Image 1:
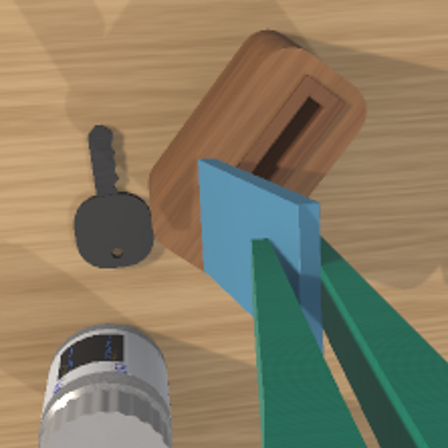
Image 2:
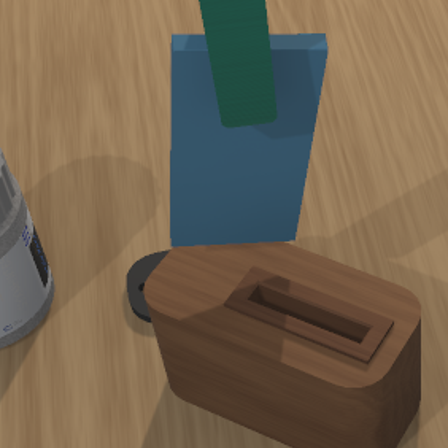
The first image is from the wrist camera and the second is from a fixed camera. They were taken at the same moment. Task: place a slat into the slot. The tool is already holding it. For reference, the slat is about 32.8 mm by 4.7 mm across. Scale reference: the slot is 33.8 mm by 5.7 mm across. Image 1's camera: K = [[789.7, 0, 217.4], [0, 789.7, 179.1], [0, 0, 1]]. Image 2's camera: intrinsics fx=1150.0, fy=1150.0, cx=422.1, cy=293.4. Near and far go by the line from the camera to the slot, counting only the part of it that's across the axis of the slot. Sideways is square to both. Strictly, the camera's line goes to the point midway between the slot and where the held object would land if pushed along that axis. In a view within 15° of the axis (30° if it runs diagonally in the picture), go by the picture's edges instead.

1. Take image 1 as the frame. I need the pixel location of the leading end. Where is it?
[208, 214]
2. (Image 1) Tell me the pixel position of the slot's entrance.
[282, 148]
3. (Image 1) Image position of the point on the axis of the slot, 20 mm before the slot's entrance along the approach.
[296, 168]
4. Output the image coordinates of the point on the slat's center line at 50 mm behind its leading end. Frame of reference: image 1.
[267, 254]
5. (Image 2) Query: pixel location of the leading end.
[233, 236]
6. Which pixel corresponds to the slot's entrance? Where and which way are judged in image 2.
[308, 312]
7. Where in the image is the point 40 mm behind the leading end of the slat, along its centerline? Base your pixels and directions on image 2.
[241, 144]
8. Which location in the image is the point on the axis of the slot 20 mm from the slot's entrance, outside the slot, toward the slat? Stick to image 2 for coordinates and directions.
[302, 261]
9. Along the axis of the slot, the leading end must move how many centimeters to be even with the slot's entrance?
0.80 cm
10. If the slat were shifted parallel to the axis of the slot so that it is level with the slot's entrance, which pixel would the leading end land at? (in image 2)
[236, 256]
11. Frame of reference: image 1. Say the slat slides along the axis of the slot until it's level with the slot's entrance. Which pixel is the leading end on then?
[205, 205]
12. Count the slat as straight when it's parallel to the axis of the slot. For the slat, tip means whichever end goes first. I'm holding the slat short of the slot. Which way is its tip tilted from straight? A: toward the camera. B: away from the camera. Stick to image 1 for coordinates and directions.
B
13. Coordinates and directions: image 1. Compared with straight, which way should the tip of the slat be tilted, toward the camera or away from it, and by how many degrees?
Toward the camera, 4°
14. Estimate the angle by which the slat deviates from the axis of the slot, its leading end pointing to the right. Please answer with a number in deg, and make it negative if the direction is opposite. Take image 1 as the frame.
-13
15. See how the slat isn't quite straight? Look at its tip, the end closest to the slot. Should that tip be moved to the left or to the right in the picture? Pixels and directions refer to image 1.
Right
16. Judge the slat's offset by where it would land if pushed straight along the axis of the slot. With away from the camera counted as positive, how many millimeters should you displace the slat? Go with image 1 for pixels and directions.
-5.9 mm
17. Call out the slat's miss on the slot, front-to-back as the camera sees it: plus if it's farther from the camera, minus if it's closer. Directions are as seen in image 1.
+5.9 mm
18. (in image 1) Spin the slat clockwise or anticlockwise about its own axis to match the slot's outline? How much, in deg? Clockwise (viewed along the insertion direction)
clockwise, 37°
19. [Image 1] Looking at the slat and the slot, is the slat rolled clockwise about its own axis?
no
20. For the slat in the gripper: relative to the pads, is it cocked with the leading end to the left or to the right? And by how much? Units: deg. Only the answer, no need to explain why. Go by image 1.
left, 10°
